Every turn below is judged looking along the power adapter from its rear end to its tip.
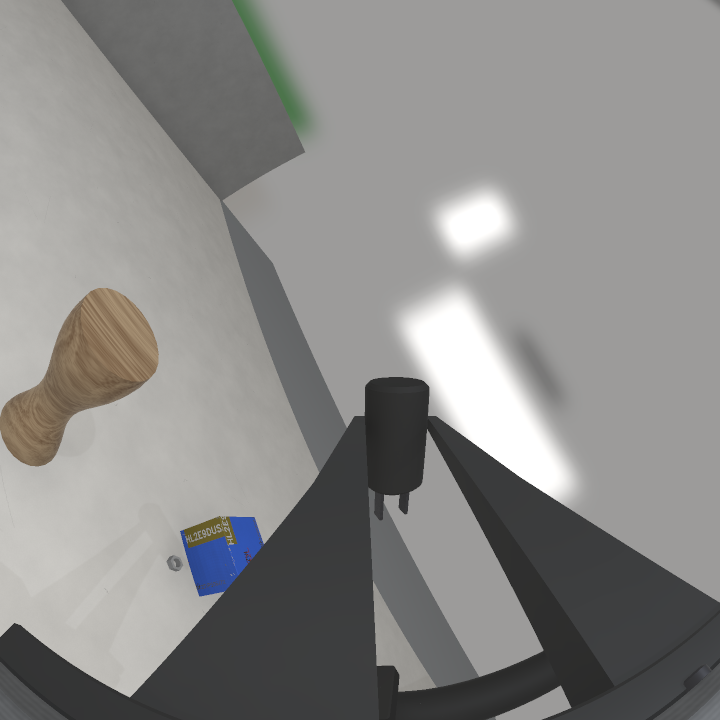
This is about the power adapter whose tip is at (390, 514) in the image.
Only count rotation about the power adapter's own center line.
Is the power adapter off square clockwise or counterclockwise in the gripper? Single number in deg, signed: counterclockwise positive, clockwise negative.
21

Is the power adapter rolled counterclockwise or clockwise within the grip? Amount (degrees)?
Counterclockwise, 21°
